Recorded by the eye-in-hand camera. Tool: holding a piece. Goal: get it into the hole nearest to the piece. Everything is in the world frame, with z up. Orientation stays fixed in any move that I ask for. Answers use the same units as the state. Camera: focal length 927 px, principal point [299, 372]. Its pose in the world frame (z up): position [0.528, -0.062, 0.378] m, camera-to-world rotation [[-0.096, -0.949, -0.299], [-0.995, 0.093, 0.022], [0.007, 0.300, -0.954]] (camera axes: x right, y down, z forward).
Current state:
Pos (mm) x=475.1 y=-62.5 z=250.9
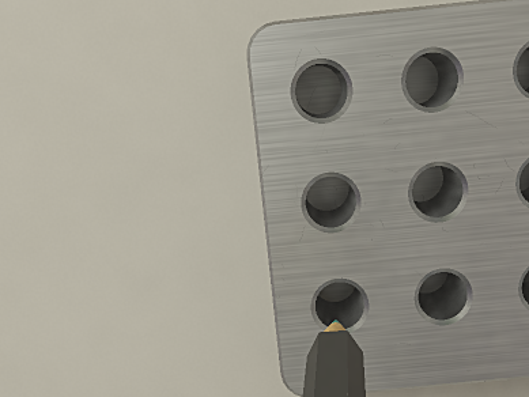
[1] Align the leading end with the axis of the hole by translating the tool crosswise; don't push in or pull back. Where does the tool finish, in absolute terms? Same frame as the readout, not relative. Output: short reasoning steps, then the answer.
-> Now at x=475.1 y=-62.5 z=250.9
Move by x=-2.8 y=-1.9 z=0.0
x: 475.1 - 2.8 = 472.3
y: -62.5 - 1.9 = -64.4
z: 250.9 + 0.0 = 250.9
=> x=472.3 y=-64.4 z=250.9
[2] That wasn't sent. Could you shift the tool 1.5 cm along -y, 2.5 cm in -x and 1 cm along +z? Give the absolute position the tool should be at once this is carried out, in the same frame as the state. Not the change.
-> x=450.1 y=-77.5 z=260.9
